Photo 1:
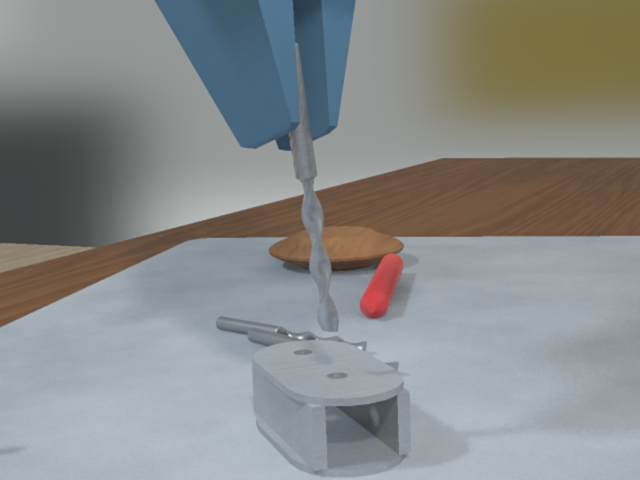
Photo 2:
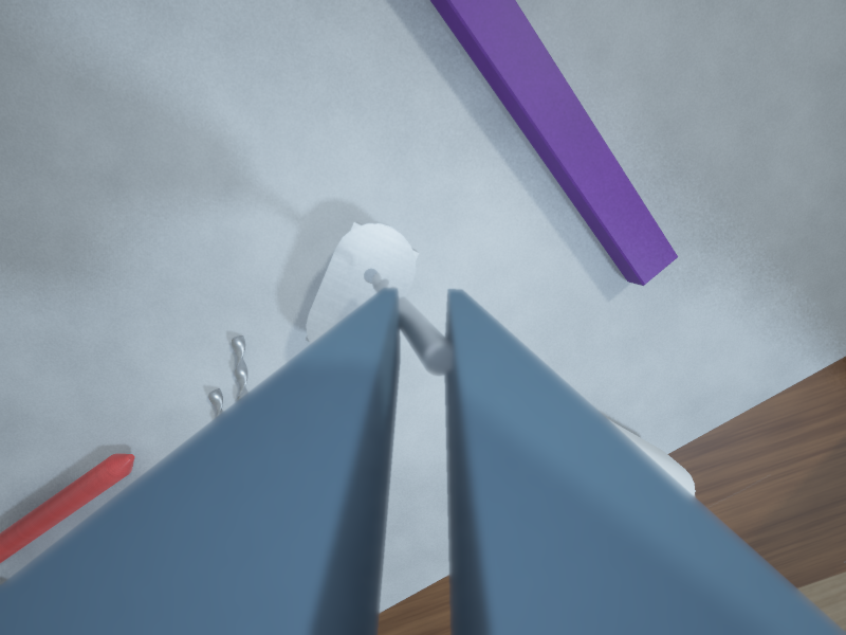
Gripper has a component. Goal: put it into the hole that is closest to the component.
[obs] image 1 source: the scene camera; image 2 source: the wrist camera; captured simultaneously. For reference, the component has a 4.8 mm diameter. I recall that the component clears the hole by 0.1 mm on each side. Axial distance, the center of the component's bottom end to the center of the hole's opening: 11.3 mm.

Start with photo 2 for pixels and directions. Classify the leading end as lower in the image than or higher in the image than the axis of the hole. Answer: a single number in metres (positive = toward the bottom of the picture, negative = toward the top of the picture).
-0.0004

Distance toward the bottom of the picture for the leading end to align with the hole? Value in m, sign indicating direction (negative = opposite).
0.0004

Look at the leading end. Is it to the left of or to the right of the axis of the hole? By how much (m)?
Right, 0.0024 m

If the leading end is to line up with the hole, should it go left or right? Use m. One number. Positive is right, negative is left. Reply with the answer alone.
-0.0024

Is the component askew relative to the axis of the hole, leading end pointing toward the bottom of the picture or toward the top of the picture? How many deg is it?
0 degrees

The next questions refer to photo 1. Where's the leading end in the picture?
(329, 329)

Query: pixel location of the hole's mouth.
(337, 375)

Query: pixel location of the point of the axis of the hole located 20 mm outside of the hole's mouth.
(334, 290)

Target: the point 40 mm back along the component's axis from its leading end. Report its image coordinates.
(303, 156)

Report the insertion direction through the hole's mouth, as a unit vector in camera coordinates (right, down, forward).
[0.04, 0.99, 0.16]

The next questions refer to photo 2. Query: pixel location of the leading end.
(377, 280)

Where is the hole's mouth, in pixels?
(371, 276)

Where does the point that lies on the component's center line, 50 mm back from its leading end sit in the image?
(417, 329)

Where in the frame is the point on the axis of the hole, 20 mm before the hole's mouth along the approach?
(368, 287)

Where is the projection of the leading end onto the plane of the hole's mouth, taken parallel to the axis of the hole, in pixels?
(378, 274)

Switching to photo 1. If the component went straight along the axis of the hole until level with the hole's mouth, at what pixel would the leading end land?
(331, 378)

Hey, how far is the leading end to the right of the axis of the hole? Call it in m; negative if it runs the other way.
-0.0013
